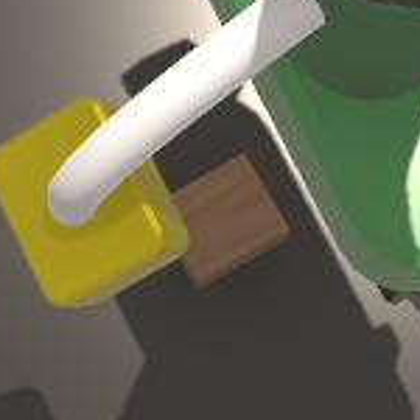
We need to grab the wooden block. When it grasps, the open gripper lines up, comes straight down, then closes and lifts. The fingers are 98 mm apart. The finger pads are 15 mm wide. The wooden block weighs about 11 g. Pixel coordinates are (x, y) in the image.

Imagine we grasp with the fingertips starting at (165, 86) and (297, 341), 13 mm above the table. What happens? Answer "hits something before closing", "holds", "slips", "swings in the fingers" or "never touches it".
holds
